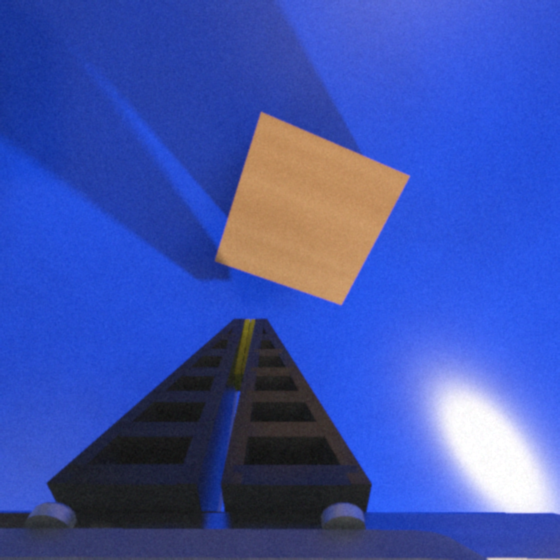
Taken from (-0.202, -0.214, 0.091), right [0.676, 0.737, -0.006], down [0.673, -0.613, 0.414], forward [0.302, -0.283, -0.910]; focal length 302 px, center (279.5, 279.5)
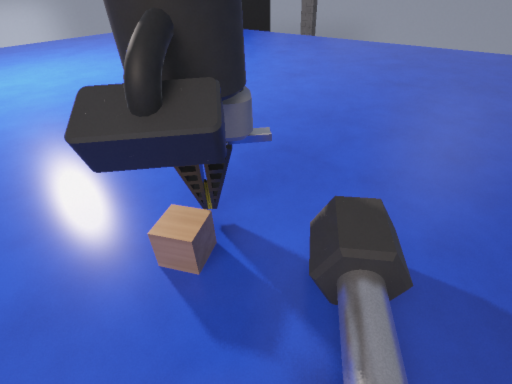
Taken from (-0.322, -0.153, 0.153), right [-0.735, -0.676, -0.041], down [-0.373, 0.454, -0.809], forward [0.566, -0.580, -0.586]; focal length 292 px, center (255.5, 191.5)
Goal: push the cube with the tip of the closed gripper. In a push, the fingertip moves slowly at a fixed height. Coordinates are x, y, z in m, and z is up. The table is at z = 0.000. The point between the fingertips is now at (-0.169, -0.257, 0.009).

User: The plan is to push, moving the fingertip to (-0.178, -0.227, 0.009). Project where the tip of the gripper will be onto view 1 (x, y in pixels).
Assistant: (303, 244)

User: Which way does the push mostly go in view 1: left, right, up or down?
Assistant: up

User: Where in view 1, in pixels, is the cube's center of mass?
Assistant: (302, 206)

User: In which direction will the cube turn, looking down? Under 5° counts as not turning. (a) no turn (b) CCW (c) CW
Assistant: b
